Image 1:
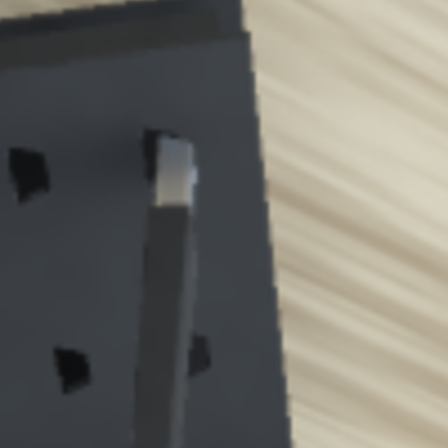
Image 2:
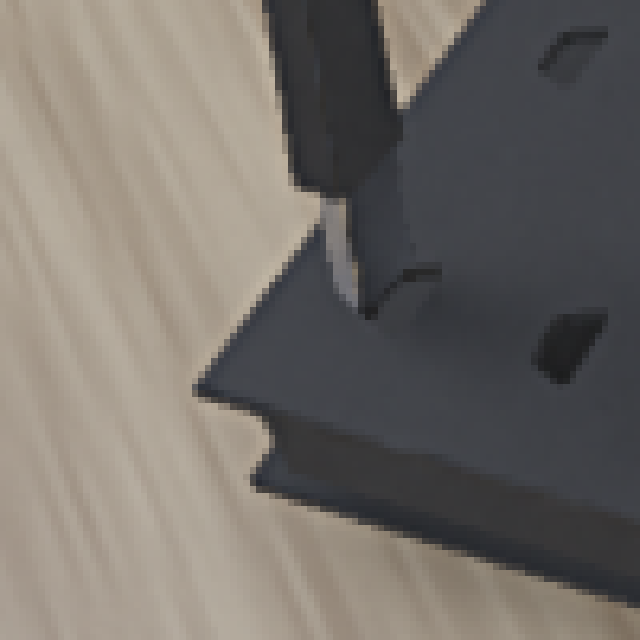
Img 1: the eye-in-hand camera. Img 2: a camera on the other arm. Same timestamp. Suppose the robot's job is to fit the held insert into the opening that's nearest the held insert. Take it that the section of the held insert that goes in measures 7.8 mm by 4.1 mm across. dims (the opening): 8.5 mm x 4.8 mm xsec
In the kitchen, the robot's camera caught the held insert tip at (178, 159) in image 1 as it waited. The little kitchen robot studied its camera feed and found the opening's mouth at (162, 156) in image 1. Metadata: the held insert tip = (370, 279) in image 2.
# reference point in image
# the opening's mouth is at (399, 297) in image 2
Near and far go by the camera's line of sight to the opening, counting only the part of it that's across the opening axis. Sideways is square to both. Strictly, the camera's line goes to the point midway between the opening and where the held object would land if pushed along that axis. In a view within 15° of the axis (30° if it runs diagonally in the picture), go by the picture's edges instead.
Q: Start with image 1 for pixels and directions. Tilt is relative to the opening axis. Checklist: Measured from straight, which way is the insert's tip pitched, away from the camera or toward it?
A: The tip is pitched 8° toward the camera.

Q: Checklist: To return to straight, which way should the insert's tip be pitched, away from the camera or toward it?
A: The tip should be pitched 8° away from the camera.
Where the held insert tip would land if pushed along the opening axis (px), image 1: (178, 151)

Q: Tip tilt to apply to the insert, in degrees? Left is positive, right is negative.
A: +6°

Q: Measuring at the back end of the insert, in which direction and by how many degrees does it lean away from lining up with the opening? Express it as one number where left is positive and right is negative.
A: +6°
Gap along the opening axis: 2.1 mm

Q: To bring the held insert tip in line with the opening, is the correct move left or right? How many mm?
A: Left, 2.1 mm
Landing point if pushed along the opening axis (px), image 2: (377, 294)
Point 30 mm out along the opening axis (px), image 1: (170, 285)
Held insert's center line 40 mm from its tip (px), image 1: (160, 389)
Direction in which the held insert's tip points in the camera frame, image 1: [0.06, -0.72, 0.70]
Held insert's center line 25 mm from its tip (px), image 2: (333, 72)
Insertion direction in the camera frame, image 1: [-0.03, -0.60, 0.80]
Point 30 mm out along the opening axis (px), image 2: (293, 70)
